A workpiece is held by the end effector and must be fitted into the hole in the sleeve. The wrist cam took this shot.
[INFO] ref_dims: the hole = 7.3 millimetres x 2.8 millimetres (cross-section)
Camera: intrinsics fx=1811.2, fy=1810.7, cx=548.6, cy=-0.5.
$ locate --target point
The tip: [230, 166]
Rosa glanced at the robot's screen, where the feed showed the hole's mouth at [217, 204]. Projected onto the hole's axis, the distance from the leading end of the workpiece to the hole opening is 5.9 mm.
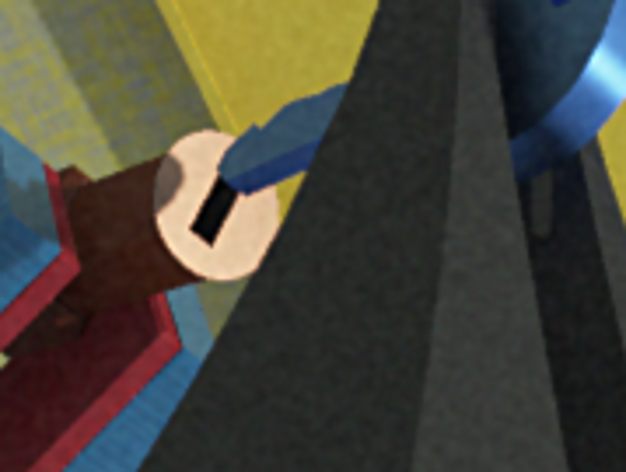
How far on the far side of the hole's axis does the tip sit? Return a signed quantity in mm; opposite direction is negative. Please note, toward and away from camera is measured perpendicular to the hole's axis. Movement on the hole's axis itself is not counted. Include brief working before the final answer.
Tip at [230, 166], hole at [217, 204]
Gap along the axis ≈ 5.9 mm
Pushed straight in, it lands at [188, 181]
Its miss has a component of 20.0 px to the near side
Scale that way ≈ 9.65 px/mm
Offset = 20.0 / 9.65 = 2.1 mm
Answer: -2.1

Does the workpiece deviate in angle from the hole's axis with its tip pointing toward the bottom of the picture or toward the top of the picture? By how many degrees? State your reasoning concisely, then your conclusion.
Tip at [230, 166]
30 mm back along its center line: [470, 54]
If it were straight, that would be at [481, 79]
The difference has a component of 27.4 px toward the top of the picture
At about 14.05 px/mm, that's 27.4 / 14.05 = 2.0 mm
Its tail end leans asin(2.0 / 30) = 4° that way, so its tip points toward the bottom of the picture
Answer: Down, 4°

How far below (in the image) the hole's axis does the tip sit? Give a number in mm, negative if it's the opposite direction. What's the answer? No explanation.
-2.7

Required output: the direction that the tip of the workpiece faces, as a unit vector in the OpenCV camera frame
[-0.68, 0.33, 0.65]

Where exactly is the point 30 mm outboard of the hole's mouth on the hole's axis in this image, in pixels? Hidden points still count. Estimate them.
[456, 126]

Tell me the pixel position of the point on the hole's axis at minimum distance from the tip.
[259, 191]
